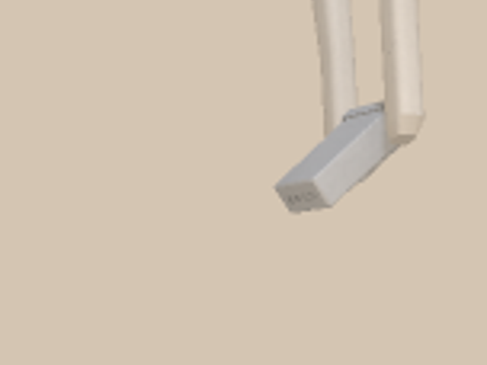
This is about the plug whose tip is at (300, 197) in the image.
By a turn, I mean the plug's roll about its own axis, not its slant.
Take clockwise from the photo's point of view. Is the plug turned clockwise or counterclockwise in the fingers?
Clockwise
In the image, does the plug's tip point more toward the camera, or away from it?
Toward
